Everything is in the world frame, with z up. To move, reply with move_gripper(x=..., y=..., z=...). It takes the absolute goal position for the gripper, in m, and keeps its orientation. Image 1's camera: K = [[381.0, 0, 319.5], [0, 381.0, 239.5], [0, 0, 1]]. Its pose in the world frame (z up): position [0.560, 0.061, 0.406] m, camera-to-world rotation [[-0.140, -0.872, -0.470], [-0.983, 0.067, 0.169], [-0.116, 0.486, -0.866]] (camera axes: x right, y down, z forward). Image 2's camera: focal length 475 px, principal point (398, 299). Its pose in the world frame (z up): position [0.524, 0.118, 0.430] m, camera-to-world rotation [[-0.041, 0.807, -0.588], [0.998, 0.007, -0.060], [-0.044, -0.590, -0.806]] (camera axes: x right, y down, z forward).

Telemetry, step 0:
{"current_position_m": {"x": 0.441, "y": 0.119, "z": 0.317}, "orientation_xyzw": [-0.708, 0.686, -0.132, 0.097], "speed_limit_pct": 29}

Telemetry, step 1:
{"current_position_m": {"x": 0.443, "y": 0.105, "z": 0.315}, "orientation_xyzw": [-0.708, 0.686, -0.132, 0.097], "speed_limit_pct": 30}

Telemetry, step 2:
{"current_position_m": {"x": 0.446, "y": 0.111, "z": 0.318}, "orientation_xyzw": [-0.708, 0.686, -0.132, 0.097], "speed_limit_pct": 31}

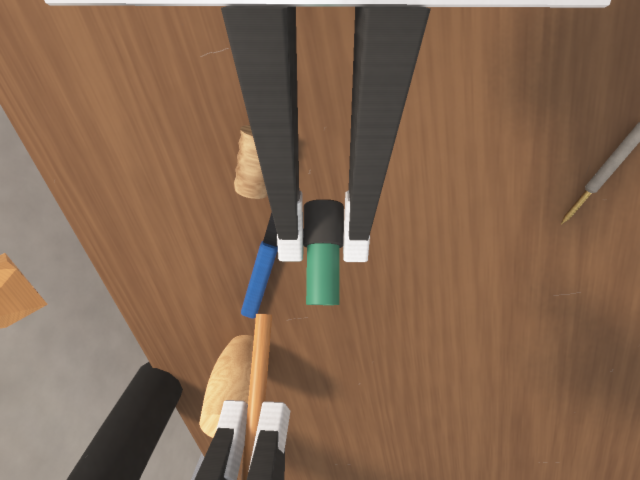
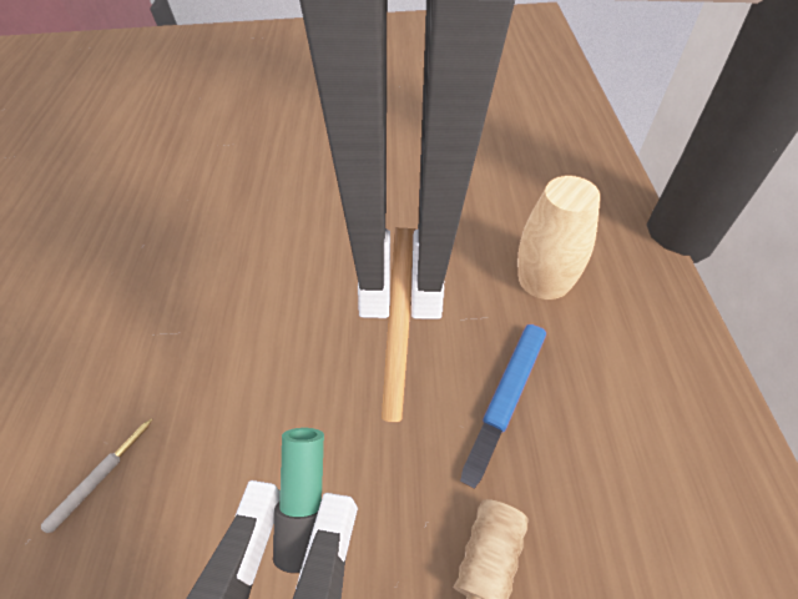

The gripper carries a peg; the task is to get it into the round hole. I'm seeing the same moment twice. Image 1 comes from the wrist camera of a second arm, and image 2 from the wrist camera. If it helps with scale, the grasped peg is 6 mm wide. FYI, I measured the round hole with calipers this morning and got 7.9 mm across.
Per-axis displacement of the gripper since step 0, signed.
{"x": 0.005, "y": -0.008, "z": 0.001}
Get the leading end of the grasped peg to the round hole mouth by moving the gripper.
move_gripper(x=0.454, y=0.087, z=0.323)
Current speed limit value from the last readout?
31%
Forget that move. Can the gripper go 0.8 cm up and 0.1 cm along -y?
move_gripper(x=0.446, y=0.110, z=0.326)
